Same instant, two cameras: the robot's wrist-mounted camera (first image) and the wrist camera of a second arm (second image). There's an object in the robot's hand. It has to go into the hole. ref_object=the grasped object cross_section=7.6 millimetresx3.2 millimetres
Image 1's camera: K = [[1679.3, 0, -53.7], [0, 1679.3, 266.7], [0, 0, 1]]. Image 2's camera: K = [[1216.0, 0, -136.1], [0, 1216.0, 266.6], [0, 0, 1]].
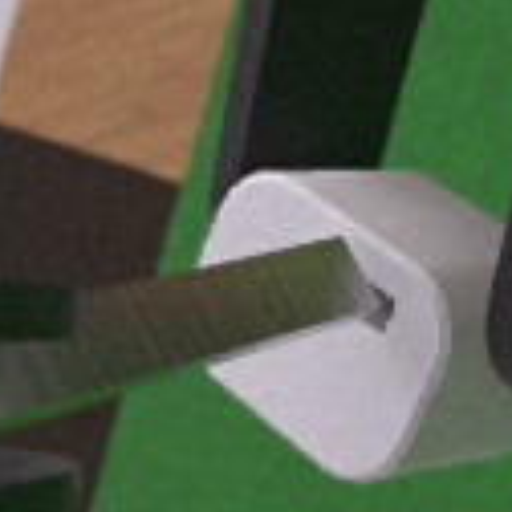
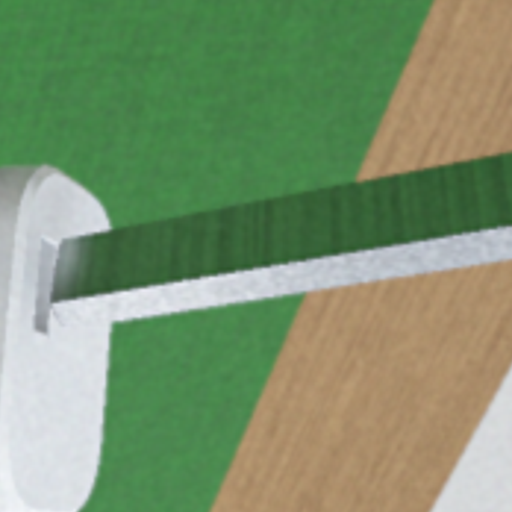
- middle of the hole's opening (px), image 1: (357, 296)
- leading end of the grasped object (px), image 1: (351, 278)
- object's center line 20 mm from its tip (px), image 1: (234, 309)
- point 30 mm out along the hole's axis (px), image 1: (130, 317)
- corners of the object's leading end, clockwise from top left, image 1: (318, 251), (343, 234), (384, 305), (358, 321)
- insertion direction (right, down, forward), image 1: [0.79, -0.05, 0.61]
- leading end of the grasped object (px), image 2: (59, 284)
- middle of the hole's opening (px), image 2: (46, 286)
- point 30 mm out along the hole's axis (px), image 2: (419, 293)
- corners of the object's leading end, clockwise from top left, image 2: (57, 239), (71, 264), (60, 329), (46, 304)
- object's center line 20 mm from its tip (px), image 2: (300, 241)
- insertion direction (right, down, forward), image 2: [-0.85, -0.01, 0.52]
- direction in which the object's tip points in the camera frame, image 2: [-0.86, 0.17, 0.49]
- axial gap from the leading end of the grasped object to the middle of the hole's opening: 2 mm
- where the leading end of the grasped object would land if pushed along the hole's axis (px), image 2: (37, 283)
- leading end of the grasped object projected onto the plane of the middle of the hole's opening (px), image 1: (365, 276)
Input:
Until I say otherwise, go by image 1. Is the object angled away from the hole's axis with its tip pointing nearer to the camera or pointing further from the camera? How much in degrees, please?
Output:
9° further
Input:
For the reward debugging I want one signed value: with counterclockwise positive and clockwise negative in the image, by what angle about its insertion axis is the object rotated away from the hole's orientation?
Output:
-31°
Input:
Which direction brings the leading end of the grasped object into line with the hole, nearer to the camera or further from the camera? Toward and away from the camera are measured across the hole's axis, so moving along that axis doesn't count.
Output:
further
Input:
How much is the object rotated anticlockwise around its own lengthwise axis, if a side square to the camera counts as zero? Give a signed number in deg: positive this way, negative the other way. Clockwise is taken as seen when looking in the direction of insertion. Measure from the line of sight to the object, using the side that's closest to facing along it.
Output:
16
